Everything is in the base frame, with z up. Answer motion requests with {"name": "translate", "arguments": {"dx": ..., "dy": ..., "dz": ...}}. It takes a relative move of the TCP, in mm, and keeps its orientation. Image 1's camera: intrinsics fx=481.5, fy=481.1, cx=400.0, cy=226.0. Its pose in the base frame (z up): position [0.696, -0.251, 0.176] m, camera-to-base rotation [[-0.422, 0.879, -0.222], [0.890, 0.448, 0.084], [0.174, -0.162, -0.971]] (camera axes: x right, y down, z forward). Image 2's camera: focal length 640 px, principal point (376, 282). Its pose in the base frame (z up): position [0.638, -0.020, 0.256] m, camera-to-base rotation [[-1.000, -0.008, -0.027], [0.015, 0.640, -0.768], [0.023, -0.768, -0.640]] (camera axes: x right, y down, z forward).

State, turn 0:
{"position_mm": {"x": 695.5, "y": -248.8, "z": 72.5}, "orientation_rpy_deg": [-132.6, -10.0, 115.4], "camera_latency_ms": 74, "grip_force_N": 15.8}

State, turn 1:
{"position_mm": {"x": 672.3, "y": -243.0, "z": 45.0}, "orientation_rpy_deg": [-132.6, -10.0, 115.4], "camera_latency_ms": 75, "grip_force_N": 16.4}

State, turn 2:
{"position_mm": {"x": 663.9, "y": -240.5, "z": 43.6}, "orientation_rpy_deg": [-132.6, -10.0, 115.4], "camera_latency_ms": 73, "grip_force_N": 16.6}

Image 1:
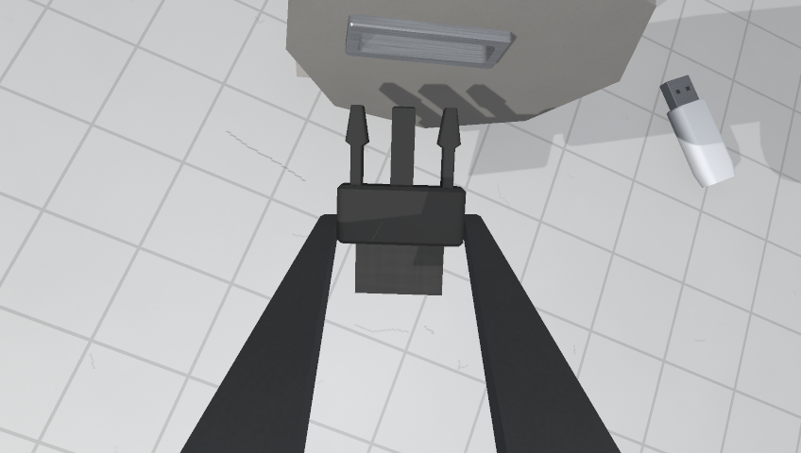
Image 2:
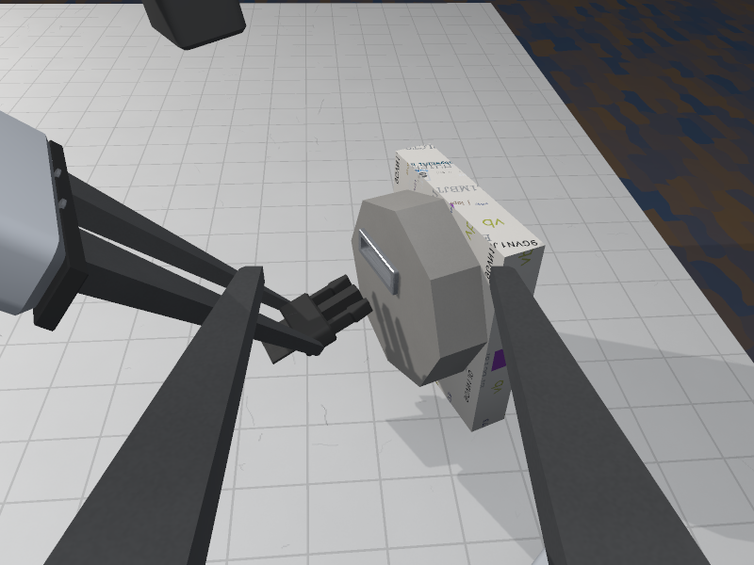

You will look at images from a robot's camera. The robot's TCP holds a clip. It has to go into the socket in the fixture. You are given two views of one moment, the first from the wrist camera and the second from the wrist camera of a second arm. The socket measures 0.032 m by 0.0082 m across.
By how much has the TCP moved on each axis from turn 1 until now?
{"x": -8.4, "y": 2.5, "z": -1.4}
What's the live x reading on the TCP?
663.9 mm
